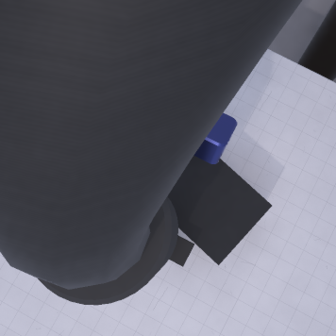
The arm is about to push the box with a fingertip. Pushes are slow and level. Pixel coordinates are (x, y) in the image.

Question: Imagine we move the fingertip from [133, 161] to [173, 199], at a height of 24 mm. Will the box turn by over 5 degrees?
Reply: Yes.
